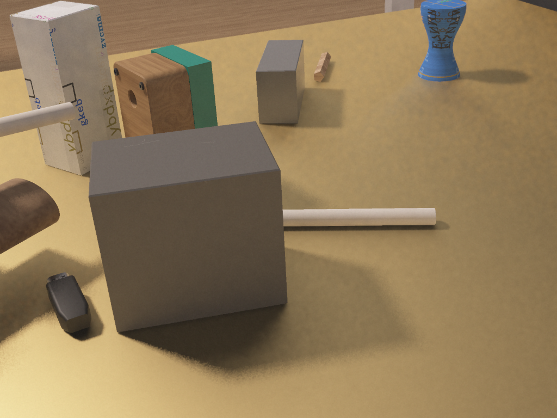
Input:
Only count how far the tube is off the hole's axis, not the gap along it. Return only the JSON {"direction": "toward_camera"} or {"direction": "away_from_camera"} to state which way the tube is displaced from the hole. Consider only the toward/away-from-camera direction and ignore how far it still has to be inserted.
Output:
{"direction": "toward_camera"}

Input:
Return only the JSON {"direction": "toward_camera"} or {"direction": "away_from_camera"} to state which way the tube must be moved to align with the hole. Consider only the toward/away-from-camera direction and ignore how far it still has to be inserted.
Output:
{"direction": "away_from_camera"}

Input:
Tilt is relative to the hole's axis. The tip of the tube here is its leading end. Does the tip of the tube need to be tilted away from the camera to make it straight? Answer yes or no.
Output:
no

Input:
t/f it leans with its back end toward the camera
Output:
true

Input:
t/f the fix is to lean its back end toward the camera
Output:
false

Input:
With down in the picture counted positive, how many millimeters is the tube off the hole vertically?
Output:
-2.2 mm

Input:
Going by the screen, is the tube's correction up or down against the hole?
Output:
The correction is down on the screen.

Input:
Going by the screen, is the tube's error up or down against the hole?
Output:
The error is up on the screen.
